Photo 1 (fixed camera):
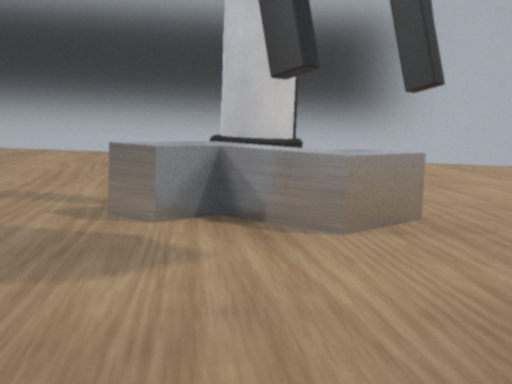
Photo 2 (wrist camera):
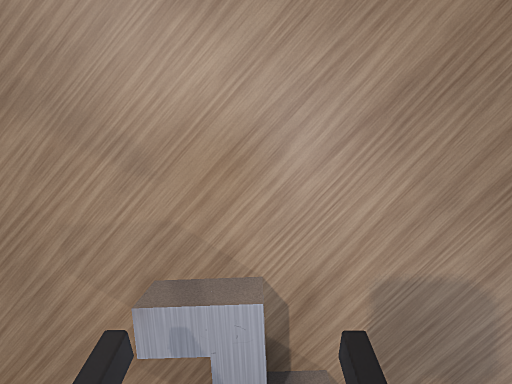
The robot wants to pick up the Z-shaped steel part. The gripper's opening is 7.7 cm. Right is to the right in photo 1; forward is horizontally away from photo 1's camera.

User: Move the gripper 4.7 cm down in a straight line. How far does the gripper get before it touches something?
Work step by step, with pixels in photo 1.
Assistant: Path of the gripper's tip: [368, 81] to [360, 210]
Height above the table: 5.5 cm to 0.8 cm
After 2.5 cm, a finger hits the Z-shaped steel part at [410, 152].
Answer: About 2.5 cm
